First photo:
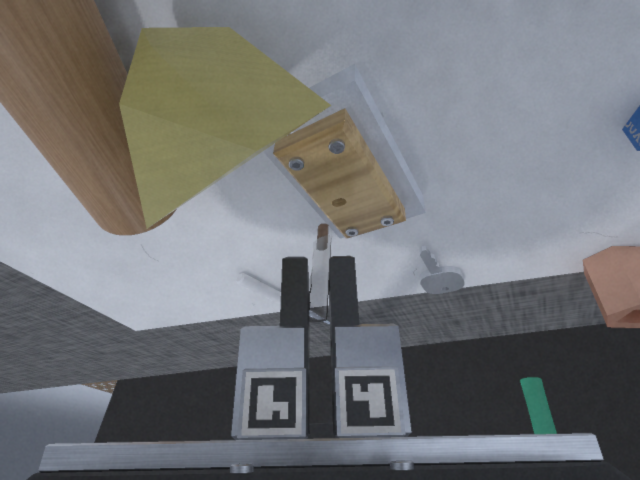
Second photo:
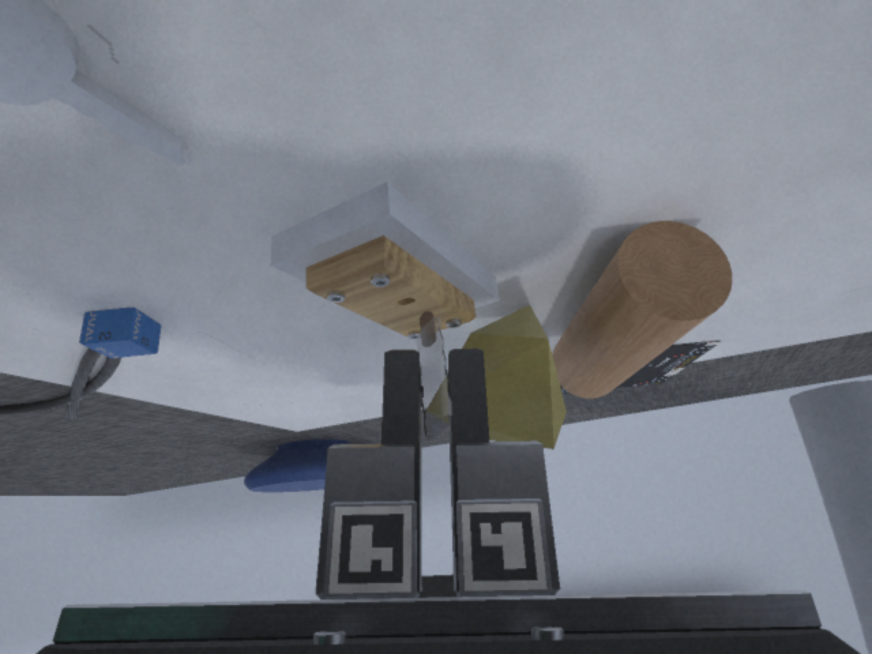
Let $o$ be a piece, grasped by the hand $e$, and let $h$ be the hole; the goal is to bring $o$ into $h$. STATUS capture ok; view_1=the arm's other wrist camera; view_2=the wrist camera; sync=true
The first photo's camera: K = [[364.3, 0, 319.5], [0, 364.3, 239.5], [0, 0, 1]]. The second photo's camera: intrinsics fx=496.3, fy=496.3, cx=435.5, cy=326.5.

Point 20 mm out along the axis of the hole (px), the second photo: [411, 369]
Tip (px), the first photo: [323, 225]

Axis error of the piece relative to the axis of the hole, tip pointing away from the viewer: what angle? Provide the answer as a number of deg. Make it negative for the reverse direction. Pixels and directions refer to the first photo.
-18

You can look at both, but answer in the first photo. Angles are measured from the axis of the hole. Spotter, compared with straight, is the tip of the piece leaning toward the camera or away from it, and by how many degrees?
Toward the camera, 18°
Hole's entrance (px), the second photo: [406, 301]
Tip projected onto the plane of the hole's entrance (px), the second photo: [424, 292]
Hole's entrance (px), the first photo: [339, 202]
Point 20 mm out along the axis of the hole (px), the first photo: [337, 248]

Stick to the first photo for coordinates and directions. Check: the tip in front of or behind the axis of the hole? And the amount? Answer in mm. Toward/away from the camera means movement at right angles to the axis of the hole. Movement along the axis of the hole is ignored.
4.7 mm behind

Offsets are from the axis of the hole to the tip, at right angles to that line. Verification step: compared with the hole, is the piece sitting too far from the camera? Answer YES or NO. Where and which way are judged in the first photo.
YES

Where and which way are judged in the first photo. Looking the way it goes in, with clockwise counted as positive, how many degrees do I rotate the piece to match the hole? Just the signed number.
+33

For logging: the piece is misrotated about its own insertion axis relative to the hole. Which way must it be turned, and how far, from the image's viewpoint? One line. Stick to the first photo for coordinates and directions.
clockwise 33 degrees
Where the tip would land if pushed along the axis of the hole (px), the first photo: [324, 210]

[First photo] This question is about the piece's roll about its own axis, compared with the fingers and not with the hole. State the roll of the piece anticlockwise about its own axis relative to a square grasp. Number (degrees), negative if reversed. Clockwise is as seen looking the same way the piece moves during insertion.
-25
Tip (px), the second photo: [426, 316]
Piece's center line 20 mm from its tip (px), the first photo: [319, 281]
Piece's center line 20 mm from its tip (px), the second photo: [433, 379]

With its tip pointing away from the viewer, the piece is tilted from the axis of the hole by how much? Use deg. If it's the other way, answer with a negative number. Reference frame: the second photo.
18

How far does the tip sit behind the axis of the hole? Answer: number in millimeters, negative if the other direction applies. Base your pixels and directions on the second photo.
-4.7

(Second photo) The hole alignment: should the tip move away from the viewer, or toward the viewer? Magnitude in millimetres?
4.7 mm away
